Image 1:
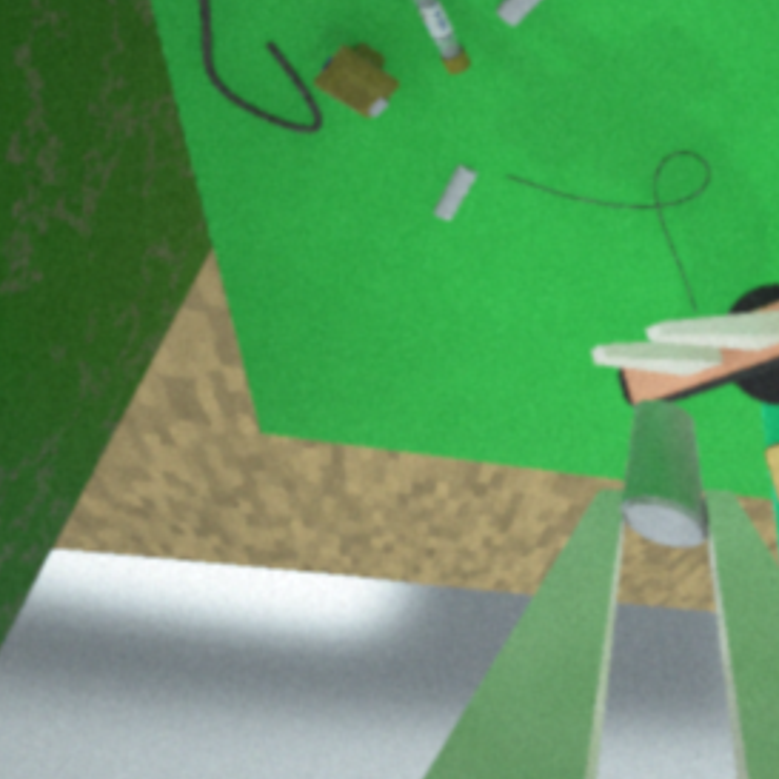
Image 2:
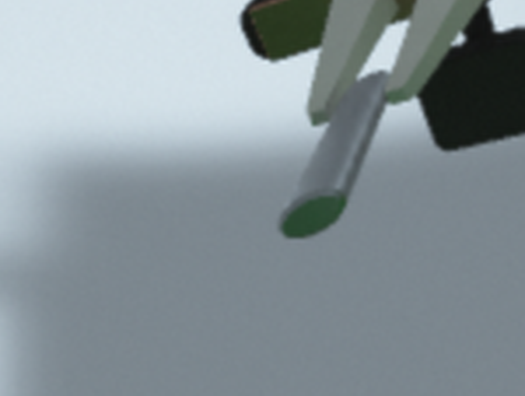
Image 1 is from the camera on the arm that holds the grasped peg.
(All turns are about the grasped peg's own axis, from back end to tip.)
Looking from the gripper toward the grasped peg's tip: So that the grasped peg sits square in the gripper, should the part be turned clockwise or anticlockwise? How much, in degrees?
anticlockwise, 19°

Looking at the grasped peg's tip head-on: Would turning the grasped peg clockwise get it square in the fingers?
yes
